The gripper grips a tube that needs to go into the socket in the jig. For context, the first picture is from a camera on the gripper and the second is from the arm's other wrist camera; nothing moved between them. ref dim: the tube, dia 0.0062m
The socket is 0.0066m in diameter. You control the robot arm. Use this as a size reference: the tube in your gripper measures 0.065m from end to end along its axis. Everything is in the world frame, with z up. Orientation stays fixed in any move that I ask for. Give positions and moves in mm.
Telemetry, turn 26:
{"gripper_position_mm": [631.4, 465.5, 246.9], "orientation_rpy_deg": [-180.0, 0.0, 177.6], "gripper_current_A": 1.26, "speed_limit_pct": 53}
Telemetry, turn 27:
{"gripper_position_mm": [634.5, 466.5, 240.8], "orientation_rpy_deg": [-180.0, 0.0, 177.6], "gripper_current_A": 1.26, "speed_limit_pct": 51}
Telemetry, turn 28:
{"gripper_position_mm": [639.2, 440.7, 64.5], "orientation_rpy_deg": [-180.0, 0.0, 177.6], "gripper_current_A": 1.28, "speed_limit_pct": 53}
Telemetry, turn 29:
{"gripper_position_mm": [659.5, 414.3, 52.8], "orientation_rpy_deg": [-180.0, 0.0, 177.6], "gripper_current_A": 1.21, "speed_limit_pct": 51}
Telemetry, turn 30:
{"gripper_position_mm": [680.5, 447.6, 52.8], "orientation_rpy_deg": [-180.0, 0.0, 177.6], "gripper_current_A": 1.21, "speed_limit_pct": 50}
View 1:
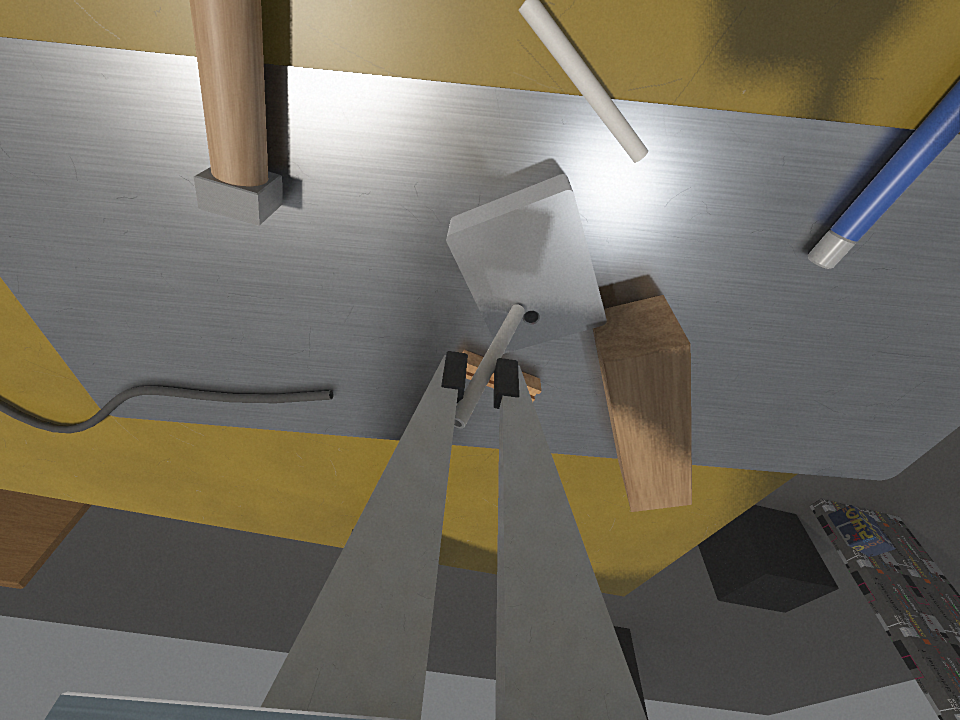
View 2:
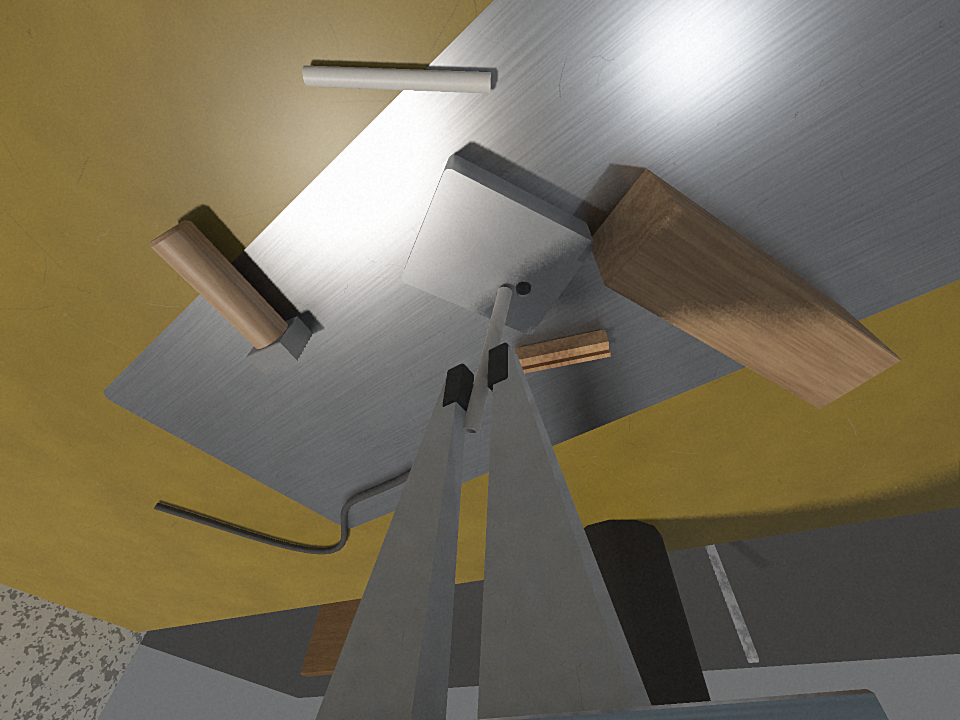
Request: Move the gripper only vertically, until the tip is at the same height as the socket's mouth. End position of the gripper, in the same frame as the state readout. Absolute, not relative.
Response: [680.5, 447.6, 51.5]
